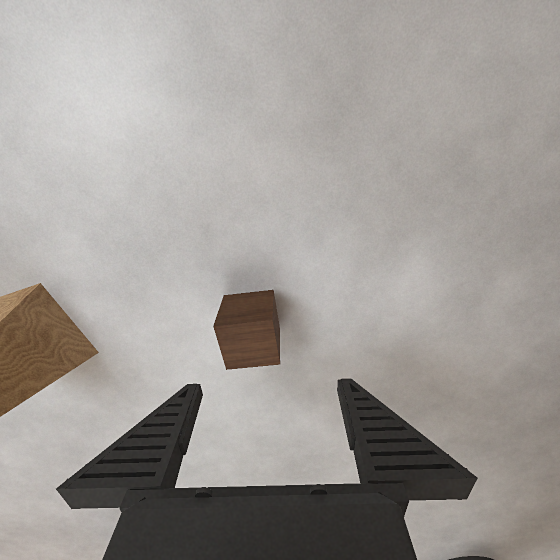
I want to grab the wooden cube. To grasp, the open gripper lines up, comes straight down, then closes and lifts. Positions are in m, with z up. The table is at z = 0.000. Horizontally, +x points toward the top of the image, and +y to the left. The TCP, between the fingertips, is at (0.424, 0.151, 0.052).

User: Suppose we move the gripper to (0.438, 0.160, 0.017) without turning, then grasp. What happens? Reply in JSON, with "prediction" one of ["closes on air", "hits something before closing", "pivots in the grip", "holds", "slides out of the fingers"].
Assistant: {"prediction": "holds"}

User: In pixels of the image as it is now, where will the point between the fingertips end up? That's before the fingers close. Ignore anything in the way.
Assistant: (254, 318)

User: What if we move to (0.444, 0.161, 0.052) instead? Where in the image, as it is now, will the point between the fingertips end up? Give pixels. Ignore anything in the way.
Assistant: (244, 355)

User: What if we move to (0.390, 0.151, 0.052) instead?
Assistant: (270, 432)

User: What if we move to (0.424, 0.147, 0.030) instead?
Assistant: (276, 354)

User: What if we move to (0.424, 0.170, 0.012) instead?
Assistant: (238, 333)
